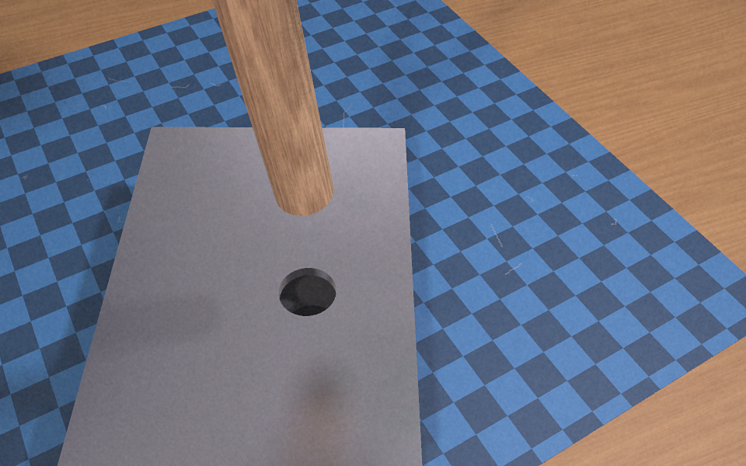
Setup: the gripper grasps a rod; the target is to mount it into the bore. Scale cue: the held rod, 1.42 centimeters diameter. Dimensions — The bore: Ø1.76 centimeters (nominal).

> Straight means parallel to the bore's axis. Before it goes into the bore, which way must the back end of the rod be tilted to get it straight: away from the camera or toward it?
The back end must be tilted 4° away from the camera.
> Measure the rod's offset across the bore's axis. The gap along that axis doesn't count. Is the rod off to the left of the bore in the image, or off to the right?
It's off to the right.
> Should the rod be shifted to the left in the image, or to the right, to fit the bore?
It should be shifted to the left.
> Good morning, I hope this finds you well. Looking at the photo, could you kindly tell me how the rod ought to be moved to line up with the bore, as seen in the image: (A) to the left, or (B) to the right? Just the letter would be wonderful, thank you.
A
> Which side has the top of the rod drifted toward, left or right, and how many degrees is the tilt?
Left, 6°
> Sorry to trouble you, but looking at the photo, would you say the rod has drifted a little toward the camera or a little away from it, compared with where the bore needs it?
toward
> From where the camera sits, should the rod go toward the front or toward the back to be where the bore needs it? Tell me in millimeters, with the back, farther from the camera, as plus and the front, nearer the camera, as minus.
+6 mm
